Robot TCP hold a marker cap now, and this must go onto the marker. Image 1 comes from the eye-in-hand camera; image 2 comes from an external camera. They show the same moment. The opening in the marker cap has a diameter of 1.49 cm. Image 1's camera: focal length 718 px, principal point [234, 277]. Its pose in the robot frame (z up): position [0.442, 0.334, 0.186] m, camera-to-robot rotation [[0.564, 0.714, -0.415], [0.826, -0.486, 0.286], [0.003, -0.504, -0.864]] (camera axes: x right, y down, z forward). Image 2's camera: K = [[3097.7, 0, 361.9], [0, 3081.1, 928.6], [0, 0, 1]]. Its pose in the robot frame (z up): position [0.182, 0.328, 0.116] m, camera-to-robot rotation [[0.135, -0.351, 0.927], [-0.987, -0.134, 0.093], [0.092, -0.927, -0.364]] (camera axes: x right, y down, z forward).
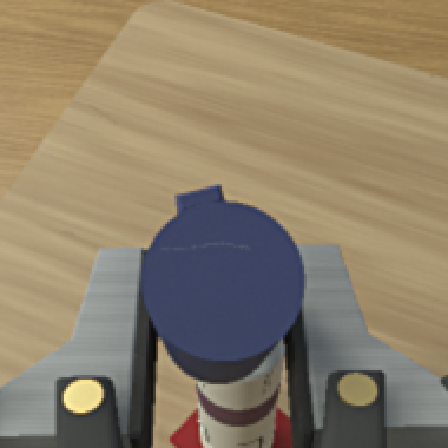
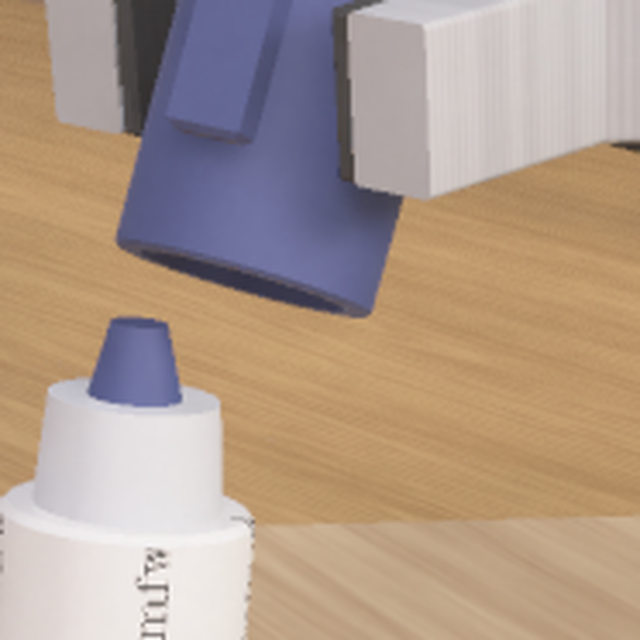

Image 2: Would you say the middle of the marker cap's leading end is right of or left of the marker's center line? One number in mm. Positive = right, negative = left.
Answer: +7
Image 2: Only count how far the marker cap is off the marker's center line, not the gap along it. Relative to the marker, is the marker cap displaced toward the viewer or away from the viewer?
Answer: Away from the viewer
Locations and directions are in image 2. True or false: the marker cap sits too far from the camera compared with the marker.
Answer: True
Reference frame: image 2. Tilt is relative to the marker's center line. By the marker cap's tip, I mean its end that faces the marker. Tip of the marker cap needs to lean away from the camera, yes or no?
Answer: Yes
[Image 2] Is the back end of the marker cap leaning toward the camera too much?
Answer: No
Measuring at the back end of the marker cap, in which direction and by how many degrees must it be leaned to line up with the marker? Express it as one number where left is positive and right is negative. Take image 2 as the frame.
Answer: +11.0°
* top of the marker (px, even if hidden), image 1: [239, 304]
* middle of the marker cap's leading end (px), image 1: [218, 328]
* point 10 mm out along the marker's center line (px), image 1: [239, 274]
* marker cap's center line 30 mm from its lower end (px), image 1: [222, 293]
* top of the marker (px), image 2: [139, 322]
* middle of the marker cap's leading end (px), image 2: [242, 281]
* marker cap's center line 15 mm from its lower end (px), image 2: [299, 70]
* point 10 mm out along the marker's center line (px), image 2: [149, 176]
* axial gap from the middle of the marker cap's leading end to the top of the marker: 3 mm
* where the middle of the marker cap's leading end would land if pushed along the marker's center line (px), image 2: [238, 325]
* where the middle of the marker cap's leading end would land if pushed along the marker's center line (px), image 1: [218, 336]
